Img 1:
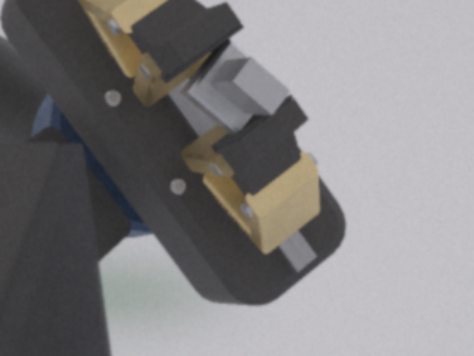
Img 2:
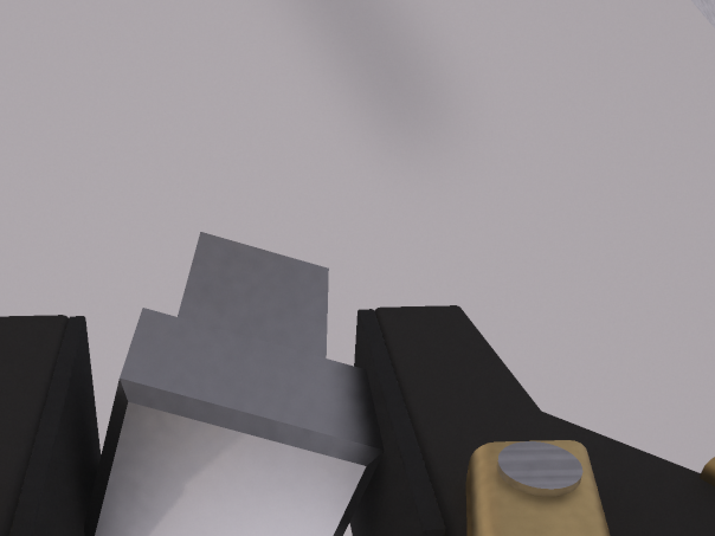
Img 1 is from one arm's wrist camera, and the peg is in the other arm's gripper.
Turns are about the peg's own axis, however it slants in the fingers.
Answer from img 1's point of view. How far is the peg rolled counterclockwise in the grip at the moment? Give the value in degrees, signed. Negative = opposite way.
16
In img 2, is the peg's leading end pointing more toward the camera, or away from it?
Away
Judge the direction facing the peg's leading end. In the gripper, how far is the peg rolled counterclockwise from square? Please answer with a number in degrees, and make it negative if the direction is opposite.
16
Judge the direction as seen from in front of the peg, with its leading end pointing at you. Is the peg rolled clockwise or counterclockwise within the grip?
Counterclockwise
